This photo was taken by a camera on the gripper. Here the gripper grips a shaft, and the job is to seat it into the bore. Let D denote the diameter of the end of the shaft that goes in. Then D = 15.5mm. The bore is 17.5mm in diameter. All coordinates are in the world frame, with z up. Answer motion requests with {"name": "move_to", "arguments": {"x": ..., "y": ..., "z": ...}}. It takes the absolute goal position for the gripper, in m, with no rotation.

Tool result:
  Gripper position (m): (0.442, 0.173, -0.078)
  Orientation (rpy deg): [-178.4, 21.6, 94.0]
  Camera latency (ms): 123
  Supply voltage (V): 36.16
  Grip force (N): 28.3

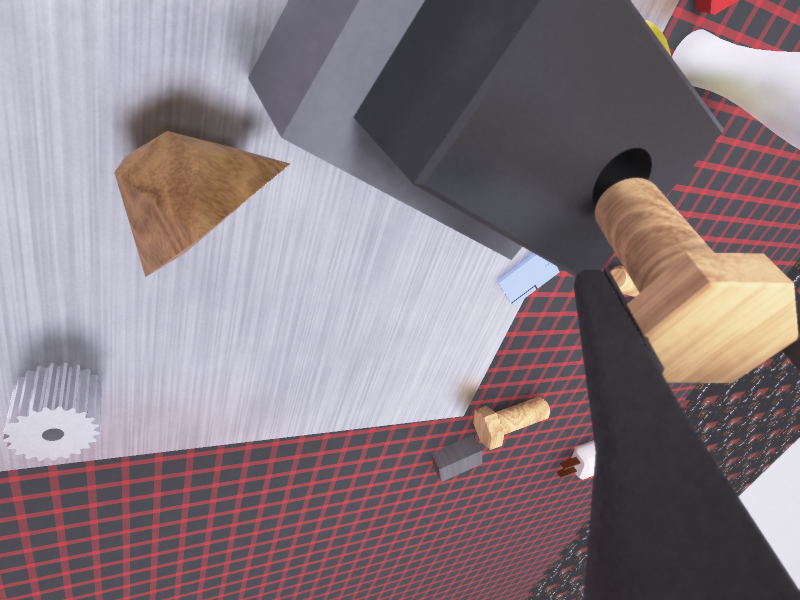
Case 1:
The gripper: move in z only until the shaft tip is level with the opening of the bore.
{"name": "move_to", "arguments": {"x": 0.442, "y": 0.173, "z": -0.081}}

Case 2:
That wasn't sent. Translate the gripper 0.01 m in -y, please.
{"name": "move_to", "arguments": {"x": 0.442, "y": 0.163, "z": -0.078}}
